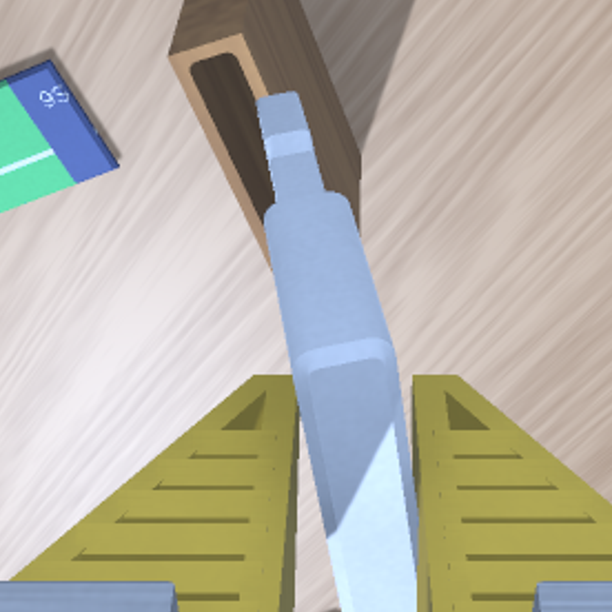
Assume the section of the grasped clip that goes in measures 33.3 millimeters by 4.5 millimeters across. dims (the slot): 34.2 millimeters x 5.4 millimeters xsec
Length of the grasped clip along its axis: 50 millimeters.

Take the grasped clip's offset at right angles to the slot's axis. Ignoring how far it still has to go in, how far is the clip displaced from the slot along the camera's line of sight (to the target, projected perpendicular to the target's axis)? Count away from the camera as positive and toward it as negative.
+1.5 mm
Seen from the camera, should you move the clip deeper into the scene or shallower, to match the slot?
Shallower
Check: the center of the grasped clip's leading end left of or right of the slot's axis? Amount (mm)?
3.5 mm right
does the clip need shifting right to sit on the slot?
no
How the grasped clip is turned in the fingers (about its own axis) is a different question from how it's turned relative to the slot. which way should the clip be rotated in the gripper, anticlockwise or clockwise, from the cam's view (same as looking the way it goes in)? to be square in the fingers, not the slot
clockwise
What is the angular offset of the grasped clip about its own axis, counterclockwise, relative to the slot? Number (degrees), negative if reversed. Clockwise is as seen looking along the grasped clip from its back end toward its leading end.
-12
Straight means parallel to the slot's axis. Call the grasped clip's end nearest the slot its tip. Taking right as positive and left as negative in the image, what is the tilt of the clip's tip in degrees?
-9°
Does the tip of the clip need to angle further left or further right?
Further right
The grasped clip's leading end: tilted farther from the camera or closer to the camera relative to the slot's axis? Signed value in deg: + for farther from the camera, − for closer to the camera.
+5
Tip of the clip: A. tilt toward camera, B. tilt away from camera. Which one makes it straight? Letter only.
A
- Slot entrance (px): [270, 188]
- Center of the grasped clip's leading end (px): [298, 214]
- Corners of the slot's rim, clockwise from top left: [186, 64], [233, 49], [343, 295], [301, 305]
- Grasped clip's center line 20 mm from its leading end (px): [323, 318]
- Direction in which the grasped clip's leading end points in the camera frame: [-0.16, -0.57, 0.81]
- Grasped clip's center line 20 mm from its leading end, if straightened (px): [288, 329]
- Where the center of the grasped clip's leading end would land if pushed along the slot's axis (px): [299, 202]
